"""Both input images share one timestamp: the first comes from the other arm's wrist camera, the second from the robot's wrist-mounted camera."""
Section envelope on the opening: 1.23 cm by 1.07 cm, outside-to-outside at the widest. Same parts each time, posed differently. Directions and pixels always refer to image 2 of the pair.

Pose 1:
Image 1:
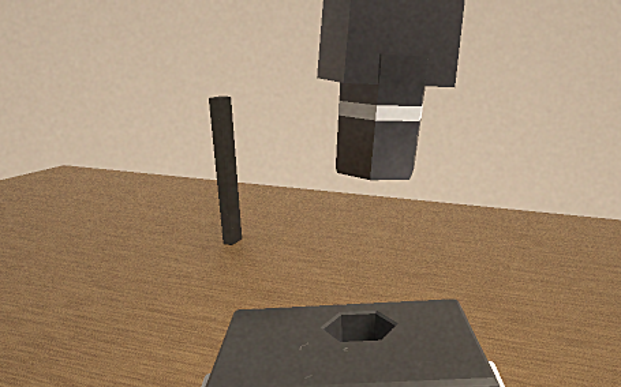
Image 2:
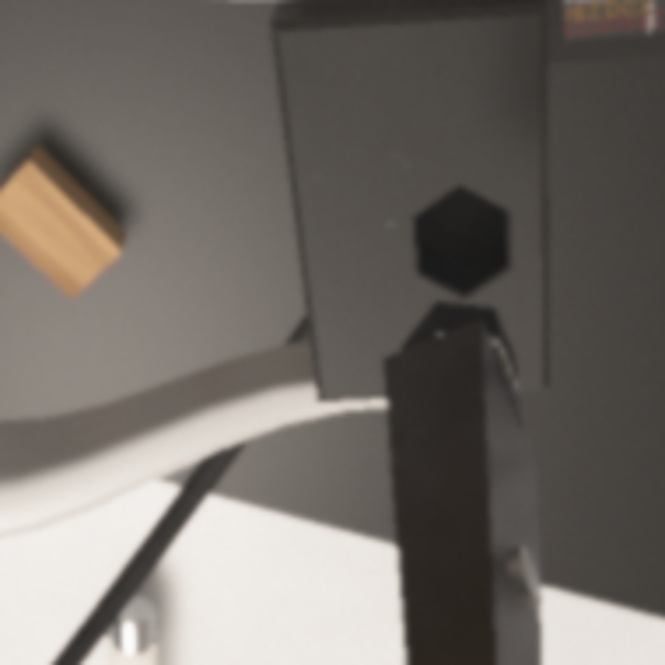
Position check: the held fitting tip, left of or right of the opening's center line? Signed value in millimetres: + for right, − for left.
-1.2

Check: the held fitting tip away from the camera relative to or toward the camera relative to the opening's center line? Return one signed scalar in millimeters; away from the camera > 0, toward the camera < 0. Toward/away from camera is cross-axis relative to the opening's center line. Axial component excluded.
+2.7

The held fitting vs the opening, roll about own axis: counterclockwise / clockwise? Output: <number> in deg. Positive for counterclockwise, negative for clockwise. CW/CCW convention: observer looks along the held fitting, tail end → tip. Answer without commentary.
+19.5

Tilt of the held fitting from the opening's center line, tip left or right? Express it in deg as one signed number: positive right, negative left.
0.0

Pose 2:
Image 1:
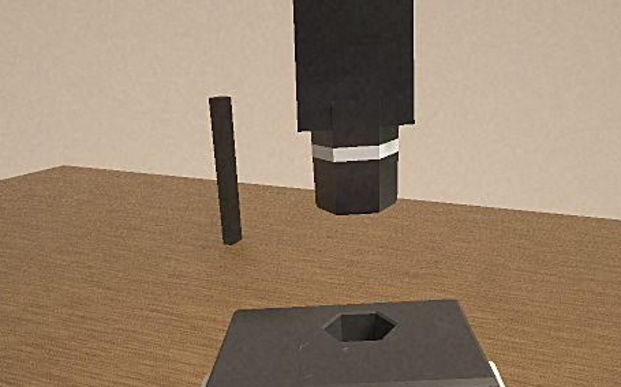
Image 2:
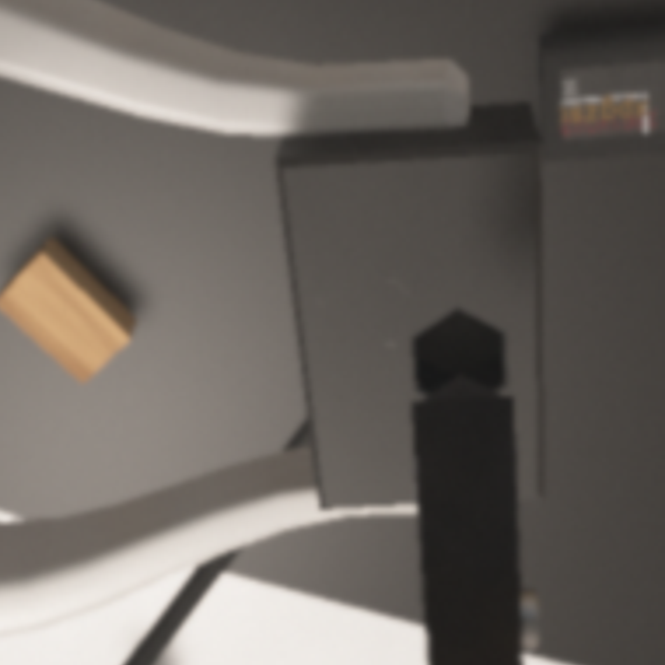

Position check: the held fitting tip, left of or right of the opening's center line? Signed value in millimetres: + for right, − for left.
0.0

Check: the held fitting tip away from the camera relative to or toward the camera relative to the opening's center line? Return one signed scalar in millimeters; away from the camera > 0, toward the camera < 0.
0.0

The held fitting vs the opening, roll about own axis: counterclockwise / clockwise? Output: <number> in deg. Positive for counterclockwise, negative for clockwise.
0.0

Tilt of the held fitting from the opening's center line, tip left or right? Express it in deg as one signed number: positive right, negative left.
0.0

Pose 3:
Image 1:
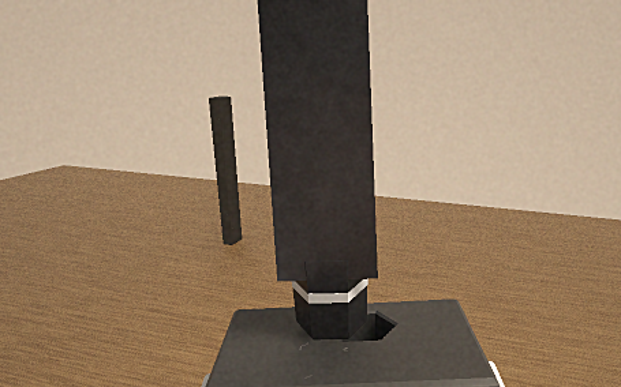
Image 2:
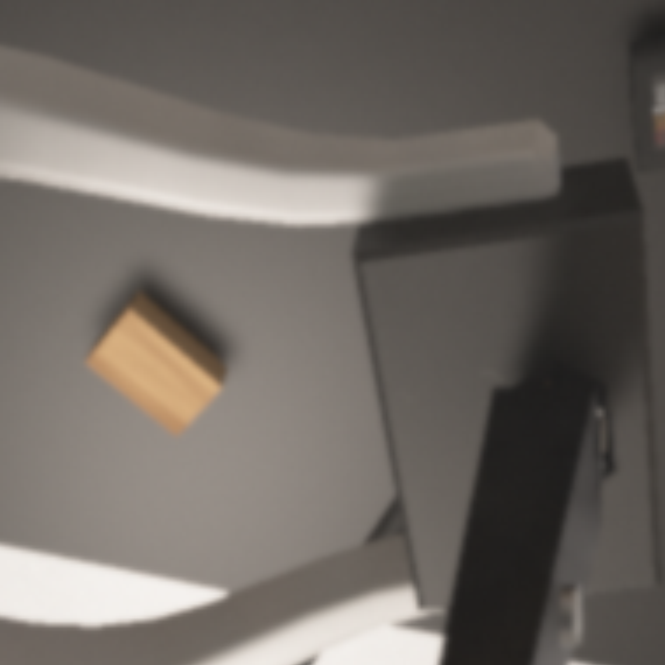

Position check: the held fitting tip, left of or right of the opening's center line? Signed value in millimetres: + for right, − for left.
-0.1

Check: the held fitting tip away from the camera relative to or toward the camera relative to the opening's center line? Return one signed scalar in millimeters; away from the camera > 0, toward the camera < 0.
-4.7

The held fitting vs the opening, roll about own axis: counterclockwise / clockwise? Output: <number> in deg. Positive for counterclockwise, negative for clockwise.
-2.0

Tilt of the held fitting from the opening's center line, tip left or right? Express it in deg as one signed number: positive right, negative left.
+7.3

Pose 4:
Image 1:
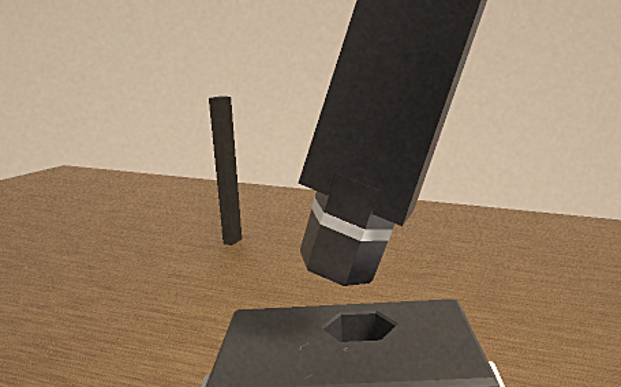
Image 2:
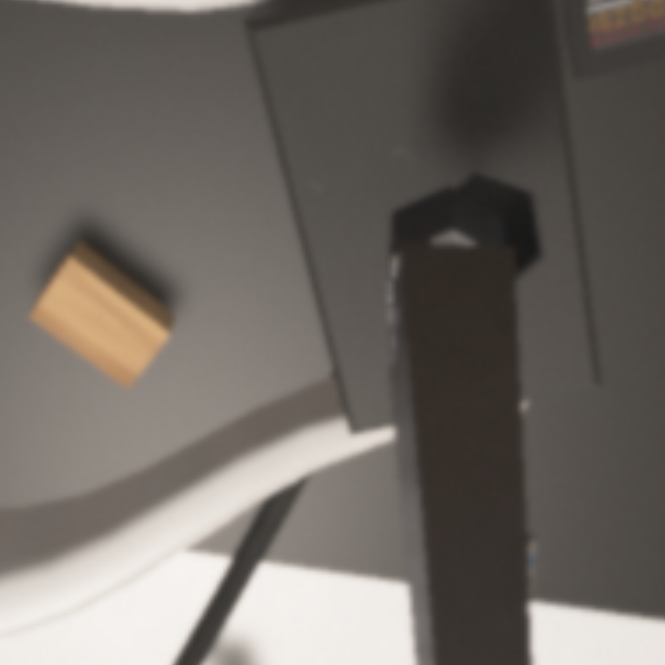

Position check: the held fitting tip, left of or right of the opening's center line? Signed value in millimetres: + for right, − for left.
-4.5

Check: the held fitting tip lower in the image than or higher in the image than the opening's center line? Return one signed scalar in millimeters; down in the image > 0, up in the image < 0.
-2.8

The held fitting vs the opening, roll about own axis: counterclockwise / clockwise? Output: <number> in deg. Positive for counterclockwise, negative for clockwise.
-16.1

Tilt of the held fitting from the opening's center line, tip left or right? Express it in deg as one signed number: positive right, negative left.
-2.0
